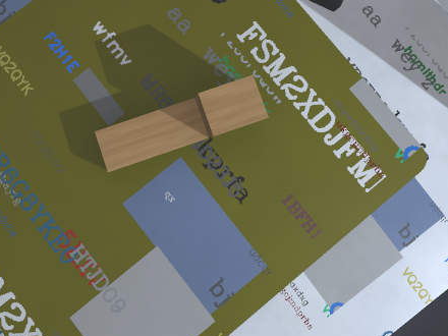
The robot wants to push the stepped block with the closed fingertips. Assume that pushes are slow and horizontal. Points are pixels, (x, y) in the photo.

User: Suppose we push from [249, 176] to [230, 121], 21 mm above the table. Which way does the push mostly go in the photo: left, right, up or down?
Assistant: up

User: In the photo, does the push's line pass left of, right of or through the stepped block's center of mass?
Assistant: Right of it

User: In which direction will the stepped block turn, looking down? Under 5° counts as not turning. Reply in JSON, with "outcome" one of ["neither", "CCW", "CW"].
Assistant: {"outcome": "CCW"}
